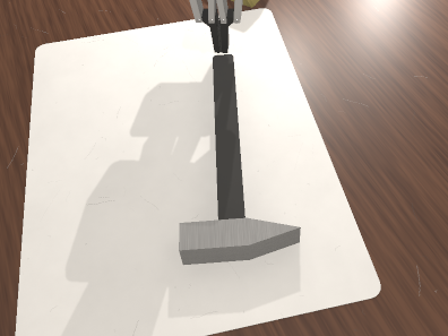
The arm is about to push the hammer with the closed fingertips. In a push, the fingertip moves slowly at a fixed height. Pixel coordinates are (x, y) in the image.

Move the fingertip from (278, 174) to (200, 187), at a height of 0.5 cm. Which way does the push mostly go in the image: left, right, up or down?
left

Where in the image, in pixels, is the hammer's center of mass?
(228, 225)

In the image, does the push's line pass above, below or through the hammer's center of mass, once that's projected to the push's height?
Above it

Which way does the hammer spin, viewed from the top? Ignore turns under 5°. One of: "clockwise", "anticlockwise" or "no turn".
anticlockwise
